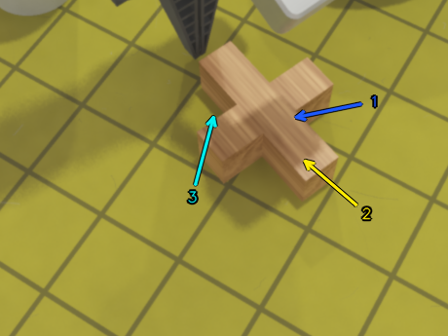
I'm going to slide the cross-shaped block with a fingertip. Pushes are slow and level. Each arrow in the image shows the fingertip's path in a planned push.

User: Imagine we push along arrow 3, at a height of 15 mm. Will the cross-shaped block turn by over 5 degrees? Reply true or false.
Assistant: true
